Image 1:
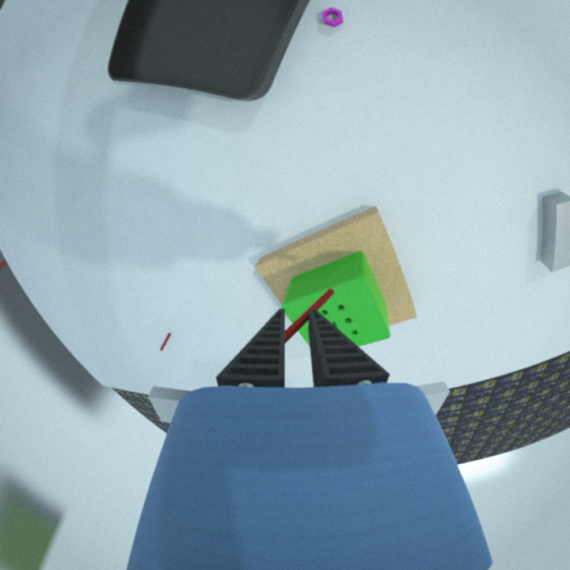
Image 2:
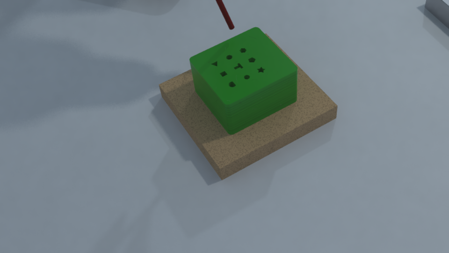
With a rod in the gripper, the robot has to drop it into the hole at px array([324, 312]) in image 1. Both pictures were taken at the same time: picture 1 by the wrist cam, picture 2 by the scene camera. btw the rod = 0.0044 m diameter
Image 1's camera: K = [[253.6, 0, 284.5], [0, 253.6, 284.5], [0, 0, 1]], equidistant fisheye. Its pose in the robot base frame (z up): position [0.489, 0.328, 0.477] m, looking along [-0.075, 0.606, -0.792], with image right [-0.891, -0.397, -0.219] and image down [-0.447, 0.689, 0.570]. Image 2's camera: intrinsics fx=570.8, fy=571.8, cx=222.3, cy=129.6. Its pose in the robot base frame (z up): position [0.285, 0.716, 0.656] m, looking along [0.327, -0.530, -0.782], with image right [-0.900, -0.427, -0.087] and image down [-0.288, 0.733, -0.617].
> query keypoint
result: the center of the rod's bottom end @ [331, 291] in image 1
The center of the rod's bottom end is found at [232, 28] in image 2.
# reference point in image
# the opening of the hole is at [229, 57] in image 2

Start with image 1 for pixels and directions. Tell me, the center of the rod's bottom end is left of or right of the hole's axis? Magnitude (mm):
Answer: 2.5 mm right

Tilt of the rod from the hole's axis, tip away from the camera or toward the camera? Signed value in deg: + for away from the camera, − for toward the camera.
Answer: +11

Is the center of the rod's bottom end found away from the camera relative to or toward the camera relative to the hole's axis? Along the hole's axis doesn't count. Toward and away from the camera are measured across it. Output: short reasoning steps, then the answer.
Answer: Image 1: tip at [331, 291], hole at [324, 312]
Image 2: tip at [232, 28], hole at [229, 57]
Let g be the gap along the axis, d the offset away from image 1's camera, and s the offset to the right in image 1
s ≈ 2.5 mm
In image 1 it looks -13.6 mm out along the axis: 0.66 g + 0.75 d - 0.01 s = -13.6
In image 2 it looks 22.2 mm out along the axis: 0.72 g - 0.7 d - 0.07 s = 22.2
Solving: g = 7.3 mm, d = -24.5 mm
So: toward

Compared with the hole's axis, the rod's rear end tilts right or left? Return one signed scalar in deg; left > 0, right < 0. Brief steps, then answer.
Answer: Tip at [331, 291]
50 mm back along its center line: [291, 331]
If it were straight, that would be at [322, 354]
The difference has a component of 34.3 px left
At about 2.14 px/mm, that's 34.3 / 2.14 = 16.0 mm
Its rear end leans asin(16.0 / 50) = 19° that way, so its tip points right
So: +19
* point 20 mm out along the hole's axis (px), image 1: [321, 333]
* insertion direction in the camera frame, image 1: [0.22, -0.57, 0.79]
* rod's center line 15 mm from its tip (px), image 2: [224, 12]
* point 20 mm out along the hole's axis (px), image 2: [227, 37]
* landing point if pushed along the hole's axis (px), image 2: [232, 35]
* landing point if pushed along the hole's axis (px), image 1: [332, 284]
